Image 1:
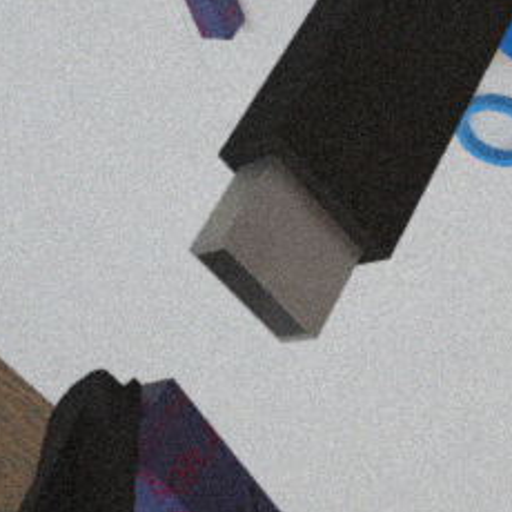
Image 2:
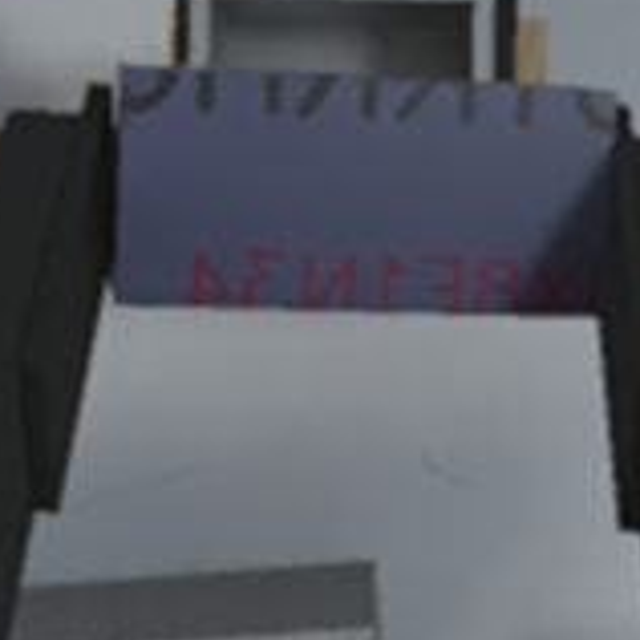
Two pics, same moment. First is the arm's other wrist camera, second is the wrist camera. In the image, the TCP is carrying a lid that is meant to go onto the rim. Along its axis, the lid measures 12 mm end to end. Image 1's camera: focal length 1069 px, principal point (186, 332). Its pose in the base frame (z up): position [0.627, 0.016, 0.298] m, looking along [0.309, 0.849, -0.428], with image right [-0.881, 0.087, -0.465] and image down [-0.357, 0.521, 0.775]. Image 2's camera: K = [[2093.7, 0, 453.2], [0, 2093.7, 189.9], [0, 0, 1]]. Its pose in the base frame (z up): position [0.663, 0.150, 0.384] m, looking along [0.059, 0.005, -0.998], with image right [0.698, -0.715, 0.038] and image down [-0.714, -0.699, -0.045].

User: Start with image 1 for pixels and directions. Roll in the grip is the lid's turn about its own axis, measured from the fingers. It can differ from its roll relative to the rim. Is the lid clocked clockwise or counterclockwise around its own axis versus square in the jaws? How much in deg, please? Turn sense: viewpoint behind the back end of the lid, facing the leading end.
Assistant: 1° clockwise
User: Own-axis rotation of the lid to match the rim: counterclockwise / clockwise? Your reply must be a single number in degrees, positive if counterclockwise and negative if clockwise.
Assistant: 1
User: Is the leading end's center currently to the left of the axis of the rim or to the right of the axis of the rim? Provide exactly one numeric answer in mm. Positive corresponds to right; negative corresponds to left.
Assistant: 5.7
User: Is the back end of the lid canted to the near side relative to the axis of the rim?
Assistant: Yes
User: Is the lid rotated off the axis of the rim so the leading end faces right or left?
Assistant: Right
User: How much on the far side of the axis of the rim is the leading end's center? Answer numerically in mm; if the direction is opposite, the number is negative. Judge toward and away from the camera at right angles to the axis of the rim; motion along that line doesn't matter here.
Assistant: -11.7
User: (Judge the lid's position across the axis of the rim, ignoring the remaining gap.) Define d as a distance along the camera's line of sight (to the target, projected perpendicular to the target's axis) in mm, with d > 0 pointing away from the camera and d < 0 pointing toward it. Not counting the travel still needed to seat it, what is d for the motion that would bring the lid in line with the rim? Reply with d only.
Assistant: 11.7
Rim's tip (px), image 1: (253, 294)
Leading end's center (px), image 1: (202, 458)
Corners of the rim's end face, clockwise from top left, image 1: (187, 250), (221, 241), (317, 338), (282, 343)
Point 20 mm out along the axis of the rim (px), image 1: (198, 390)
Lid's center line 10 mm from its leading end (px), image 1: (168, 510)
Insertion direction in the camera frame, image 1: [0.46, -0.78, 0.43]
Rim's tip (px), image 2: (341, 45)
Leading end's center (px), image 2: (343, 181)
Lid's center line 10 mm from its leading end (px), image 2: (365, 193)
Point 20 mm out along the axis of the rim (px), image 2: (337, 13)
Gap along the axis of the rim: 33.9 mm
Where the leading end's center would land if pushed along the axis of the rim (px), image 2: (349, 201)
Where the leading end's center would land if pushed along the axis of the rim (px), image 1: (301, 280)
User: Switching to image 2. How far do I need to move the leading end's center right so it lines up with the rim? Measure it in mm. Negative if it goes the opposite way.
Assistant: -0.7
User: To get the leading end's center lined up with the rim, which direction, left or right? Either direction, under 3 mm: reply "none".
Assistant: none
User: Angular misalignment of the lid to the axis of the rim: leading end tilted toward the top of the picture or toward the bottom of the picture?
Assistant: Up
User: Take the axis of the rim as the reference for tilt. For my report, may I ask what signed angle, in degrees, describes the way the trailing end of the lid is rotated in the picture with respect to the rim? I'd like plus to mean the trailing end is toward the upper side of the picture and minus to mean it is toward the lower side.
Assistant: -7°
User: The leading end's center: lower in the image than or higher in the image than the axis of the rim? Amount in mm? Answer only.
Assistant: 13.0 mm lower
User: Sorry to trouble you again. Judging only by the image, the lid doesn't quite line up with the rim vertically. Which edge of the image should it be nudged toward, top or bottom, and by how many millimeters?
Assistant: Top, 13.0 mm
